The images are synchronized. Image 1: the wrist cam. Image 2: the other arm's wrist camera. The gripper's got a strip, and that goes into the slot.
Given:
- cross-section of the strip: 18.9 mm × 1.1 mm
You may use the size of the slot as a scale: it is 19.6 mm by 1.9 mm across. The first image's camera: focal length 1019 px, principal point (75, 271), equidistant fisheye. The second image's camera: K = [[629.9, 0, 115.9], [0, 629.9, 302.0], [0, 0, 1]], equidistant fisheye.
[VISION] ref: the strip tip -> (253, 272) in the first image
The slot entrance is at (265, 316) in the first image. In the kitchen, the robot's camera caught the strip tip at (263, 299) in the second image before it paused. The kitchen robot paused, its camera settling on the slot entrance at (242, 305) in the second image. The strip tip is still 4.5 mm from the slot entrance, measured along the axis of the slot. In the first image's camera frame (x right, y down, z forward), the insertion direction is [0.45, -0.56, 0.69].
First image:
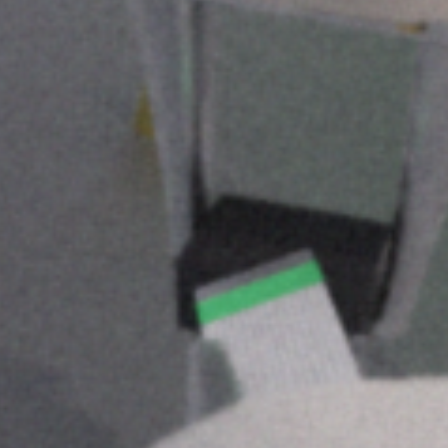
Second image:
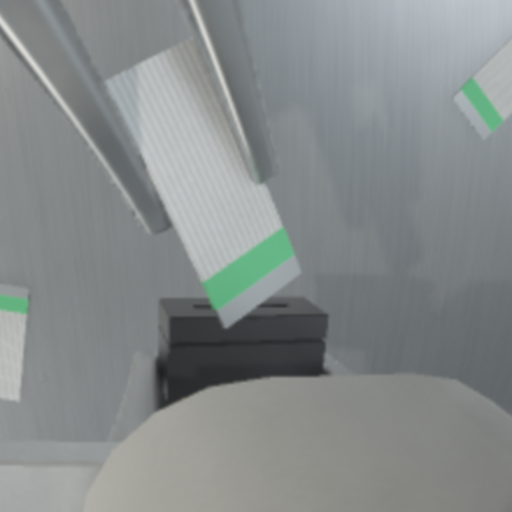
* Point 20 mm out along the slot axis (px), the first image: (222, 395)
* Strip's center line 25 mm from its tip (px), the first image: (279, 364)
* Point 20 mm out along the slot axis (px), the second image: (246, 207)
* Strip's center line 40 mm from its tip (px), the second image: (171, 97)
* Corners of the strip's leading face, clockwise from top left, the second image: (222, 327), (297, 271), (301, 272), (225, 328)
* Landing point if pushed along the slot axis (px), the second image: (261, 323)
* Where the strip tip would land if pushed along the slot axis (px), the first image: (262, 255)
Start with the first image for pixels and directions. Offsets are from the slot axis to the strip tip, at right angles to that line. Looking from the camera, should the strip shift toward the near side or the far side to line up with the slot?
Far side
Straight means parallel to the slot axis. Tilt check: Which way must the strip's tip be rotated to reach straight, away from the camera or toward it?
The tip must be rotated 17.6° toward the camera.
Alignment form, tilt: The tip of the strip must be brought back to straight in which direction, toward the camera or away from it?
The tip must be brought back 17.6° toward the camera.
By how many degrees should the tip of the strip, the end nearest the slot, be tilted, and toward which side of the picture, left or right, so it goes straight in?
22.1° to the right
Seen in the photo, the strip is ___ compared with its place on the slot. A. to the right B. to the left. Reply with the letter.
B
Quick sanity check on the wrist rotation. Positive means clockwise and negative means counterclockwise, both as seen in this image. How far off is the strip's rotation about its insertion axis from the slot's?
-18.9°
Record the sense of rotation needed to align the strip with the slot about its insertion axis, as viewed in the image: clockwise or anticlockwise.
clockwise
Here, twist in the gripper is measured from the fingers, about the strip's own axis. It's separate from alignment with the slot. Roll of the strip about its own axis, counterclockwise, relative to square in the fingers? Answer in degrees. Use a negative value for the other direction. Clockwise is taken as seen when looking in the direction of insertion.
22.0
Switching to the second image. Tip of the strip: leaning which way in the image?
Right
